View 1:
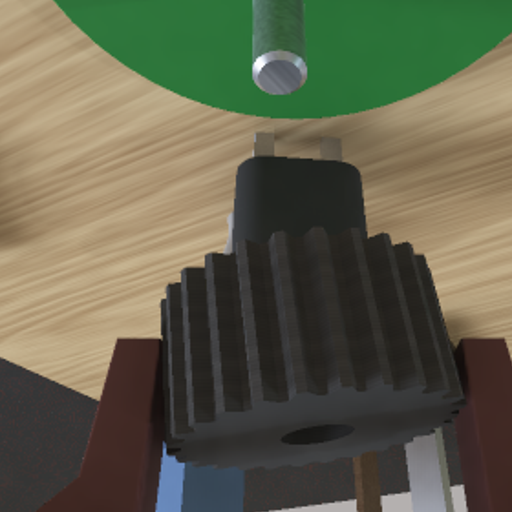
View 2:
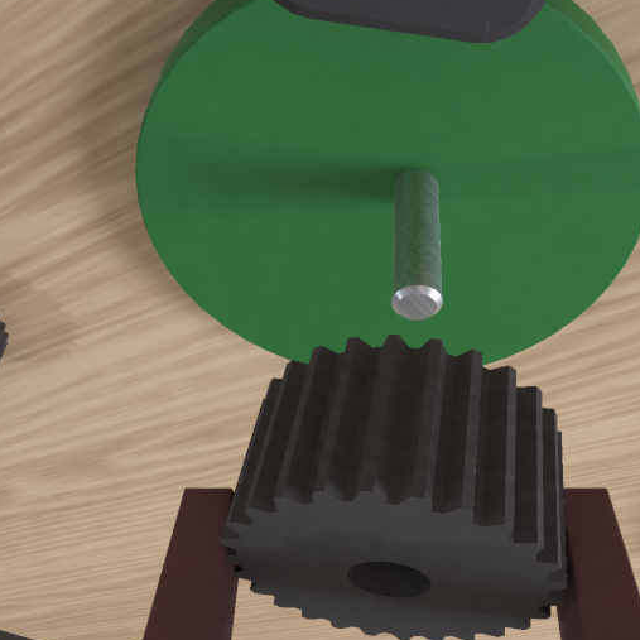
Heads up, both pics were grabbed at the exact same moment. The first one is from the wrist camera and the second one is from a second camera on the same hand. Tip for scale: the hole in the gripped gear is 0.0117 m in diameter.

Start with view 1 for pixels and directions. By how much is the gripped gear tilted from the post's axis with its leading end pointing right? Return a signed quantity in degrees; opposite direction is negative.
-6.4
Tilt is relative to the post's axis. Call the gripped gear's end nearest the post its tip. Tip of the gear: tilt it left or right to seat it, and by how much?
Right by 6.4°
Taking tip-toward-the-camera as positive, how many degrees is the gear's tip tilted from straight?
4.3 degrees
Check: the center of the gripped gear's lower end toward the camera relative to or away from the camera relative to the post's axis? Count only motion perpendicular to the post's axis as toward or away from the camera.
away
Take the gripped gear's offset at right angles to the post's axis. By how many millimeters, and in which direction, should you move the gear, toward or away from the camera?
14.9 mm toward the camera
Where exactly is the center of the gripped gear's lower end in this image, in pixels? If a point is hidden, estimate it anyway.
(297, 299)
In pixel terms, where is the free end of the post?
(279, 77)
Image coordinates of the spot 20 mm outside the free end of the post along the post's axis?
(281, 154)
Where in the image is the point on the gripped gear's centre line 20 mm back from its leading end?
(314, 410)
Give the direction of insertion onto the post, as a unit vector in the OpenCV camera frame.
[-0.02, -0.84, 0.55]
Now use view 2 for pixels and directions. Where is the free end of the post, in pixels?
(416, 307)
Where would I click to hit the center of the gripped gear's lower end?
(408, 438)
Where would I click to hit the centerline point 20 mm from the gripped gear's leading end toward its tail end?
(392, 553)
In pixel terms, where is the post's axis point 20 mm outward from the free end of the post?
(417, 384)
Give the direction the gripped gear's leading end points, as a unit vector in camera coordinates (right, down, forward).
[0.14, -0.78, 0.61]
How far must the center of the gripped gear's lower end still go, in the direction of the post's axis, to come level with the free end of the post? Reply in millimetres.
41.0 mm
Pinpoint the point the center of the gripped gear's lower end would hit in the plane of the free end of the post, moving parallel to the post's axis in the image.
(408, 255)
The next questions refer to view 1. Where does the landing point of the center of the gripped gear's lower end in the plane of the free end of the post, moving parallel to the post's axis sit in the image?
(292, 133)
